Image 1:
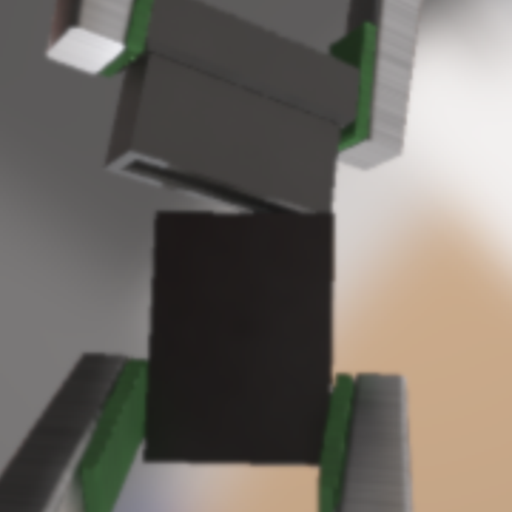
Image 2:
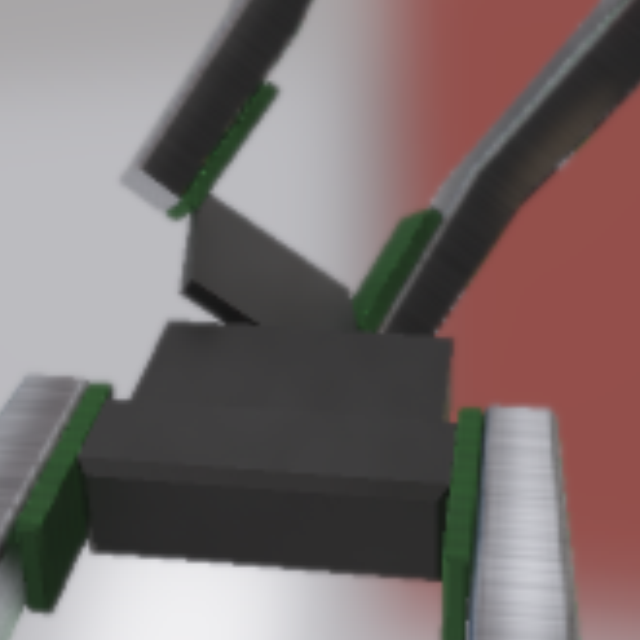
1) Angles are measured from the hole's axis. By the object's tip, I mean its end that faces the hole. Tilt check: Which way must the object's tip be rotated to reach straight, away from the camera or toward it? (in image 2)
The tip must be rotated 15° away from the camera.
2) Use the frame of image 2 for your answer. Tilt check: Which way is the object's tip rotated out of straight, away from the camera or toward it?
The tip is rotated 15° toward the camera.
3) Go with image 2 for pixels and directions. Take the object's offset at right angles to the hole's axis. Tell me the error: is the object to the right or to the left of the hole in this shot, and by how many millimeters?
To the left, 3.7 millimeters
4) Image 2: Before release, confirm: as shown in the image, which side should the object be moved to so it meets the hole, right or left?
Right
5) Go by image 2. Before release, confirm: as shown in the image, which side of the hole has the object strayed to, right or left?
Left
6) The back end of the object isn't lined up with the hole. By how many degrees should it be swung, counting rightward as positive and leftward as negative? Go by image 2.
+9°
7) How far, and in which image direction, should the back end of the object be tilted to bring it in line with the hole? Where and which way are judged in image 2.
9° to the right
